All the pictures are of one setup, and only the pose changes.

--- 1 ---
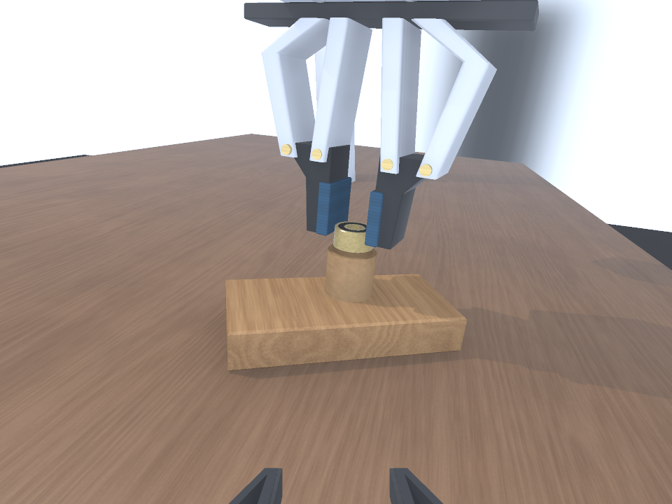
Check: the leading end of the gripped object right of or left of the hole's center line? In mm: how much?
0.0 mm
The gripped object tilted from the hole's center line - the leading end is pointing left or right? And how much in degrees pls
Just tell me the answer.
0 degrees
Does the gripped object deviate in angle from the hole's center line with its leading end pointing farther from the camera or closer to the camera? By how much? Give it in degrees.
0 degrees
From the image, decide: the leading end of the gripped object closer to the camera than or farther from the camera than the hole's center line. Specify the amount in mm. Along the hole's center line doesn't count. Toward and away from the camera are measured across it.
0.0 mm
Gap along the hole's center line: 2.2 mm

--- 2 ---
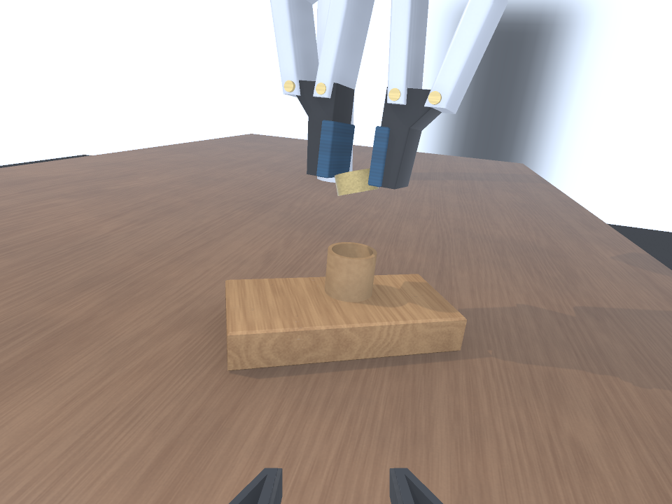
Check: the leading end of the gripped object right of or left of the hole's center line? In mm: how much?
Left, 0.1 mm
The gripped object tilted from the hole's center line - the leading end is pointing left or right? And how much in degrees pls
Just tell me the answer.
Right, 15 degrees
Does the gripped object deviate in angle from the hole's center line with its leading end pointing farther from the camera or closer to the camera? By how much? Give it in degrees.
Closer, 12 degrees
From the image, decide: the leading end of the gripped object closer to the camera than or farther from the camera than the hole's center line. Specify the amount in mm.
Closer, 0.2 mm
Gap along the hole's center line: 27.0 mm
